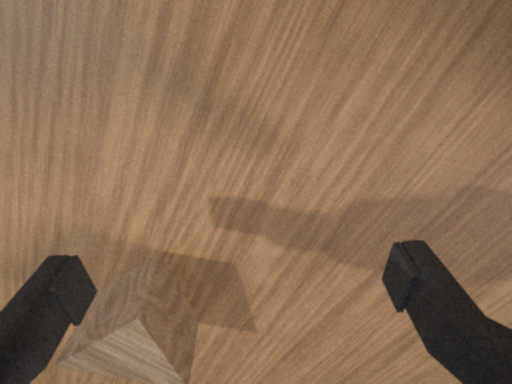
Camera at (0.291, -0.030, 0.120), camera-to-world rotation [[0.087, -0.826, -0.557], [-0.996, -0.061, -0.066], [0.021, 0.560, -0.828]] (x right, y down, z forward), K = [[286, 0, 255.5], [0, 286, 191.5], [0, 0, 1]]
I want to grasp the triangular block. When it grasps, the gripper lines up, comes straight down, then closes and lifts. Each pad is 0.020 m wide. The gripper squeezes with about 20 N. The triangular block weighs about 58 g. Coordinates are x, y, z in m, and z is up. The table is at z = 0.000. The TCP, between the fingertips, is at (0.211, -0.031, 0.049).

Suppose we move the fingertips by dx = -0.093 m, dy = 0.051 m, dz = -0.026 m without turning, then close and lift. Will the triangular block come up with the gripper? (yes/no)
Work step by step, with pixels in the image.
Open fingertips: (57, 337) and (234, 330)
Their height above the table: 0.023 m
Way in: clear.
The fingers overlap it by 0.019 m from their tips.
Width at the pads: 0.063 m
Once gripped, the pads press on it about 5° from head-on.
Weight: about 58 g
Center of mass: (141, 323), 0.010 m horizontally from the middle of where it's gripped
The pads can hold that.
Answer: yes

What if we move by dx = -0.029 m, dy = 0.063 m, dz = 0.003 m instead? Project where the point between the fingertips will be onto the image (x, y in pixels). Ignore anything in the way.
(73, 315)

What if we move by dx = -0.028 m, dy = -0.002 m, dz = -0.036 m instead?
(241, 249)
